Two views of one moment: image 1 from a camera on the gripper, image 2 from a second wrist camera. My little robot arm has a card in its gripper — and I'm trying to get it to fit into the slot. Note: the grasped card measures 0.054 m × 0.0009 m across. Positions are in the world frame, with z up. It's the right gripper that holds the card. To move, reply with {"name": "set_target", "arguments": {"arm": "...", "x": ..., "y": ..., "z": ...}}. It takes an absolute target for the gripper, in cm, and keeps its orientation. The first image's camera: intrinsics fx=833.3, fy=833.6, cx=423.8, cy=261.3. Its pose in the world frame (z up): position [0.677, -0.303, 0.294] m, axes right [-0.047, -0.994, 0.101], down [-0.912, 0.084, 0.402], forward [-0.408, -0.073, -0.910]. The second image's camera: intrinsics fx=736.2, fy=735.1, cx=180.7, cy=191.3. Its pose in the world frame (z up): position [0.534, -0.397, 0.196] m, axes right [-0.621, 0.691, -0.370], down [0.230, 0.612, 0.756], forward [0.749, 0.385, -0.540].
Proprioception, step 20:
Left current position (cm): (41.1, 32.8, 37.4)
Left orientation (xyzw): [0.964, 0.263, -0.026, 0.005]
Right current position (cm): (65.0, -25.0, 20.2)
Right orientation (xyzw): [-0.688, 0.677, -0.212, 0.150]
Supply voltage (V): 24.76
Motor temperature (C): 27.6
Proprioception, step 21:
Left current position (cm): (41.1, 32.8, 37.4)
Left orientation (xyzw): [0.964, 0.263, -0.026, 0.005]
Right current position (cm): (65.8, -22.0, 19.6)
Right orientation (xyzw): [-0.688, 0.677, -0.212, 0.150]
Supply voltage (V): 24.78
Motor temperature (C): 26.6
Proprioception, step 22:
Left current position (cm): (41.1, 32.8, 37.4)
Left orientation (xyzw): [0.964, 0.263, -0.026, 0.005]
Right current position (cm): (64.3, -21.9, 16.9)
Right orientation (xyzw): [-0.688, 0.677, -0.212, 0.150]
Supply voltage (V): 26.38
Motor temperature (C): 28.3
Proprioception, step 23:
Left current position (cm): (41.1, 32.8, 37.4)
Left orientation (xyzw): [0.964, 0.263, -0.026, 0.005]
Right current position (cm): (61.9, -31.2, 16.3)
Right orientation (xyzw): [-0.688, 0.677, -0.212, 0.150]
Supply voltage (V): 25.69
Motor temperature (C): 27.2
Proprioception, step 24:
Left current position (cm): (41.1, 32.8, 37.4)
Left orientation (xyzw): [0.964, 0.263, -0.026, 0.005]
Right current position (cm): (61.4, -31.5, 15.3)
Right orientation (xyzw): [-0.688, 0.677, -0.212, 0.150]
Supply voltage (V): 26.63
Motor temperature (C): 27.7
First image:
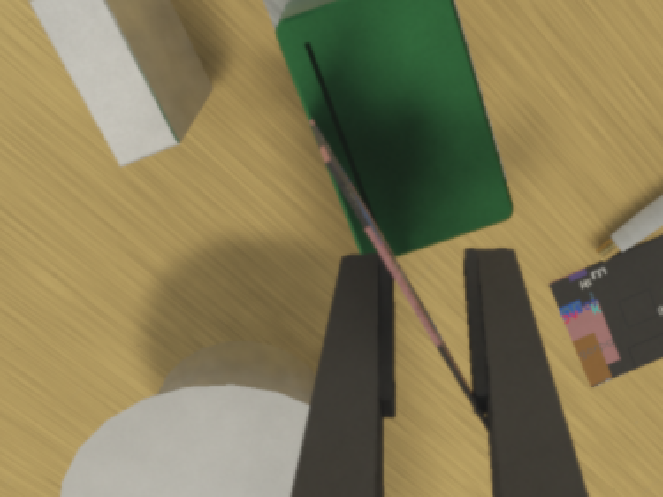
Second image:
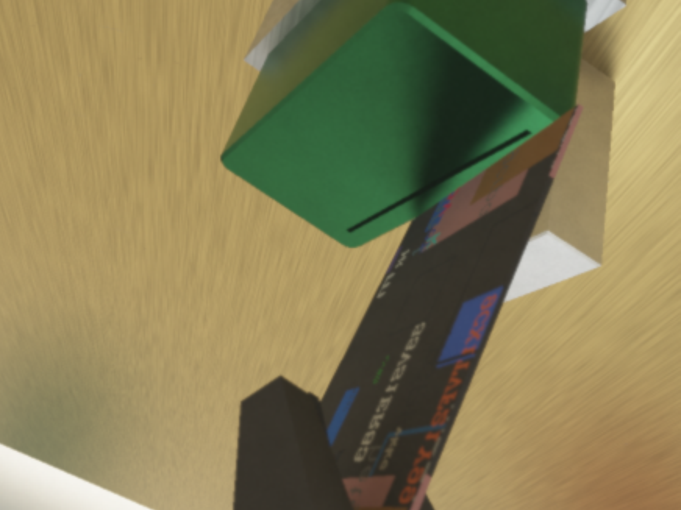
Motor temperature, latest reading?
27.7 C
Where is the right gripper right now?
(61.4, -31.5, 15.3)
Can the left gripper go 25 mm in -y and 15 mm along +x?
{"name": "set_target", "arguments": {"arm": "left", "x": 42.6, "y": 30.3, "z": 37.4}}
